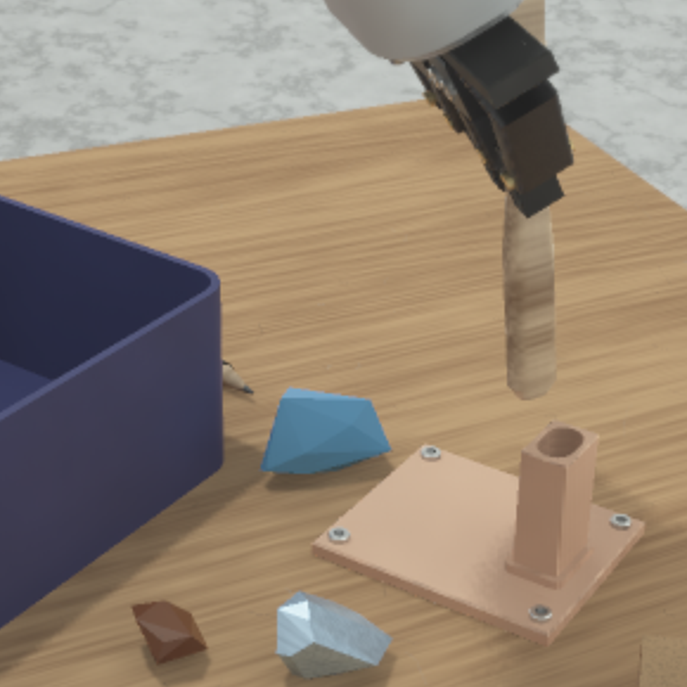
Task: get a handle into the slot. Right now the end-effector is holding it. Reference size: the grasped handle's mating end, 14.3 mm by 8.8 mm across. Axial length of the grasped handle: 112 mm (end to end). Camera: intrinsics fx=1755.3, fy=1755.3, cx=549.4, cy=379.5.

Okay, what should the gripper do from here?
Swing the handle's tail end 6 degrees right and 3 degrees closer to the camera, pivoting on its leading end. Turn it 29 degrees counterclockwise, as seen from its tail end. Move the handle 8.7 mm right and 12.7 mm closer to the camera. Then slide it straight in.
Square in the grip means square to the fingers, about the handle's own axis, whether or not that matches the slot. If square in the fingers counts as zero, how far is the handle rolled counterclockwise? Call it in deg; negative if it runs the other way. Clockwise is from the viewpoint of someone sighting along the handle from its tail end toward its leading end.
10
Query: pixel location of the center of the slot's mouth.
(560, 442)
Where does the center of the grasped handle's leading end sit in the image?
(532, 394)
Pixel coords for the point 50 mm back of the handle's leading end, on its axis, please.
(527, 222)
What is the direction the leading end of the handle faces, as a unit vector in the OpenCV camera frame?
[0.02, 0.89, 0.46]
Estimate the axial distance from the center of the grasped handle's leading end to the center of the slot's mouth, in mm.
6.5 mm
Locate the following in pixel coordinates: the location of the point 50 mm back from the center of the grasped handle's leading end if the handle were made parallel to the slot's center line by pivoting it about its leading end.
(546, 227)
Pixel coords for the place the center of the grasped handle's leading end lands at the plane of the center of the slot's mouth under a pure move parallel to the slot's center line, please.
(530, 414)
